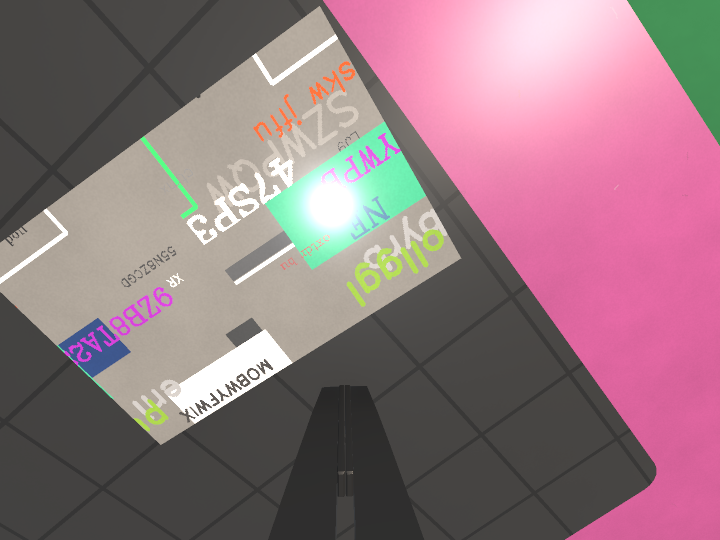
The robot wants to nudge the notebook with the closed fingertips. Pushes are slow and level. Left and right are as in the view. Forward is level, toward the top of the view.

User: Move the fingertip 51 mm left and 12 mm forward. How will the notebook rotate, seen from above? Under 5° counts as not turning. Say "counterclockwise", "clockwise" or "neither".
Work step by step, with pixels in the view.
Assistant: The push goes from [344, 393] to [212, 371].
In the view, it goes mostly left.
The center of mass is at [233, 257].
The push's line passes below the center of mass.
Pushing left, below the center of mass, turns it clockwise.
Answer: clockwise
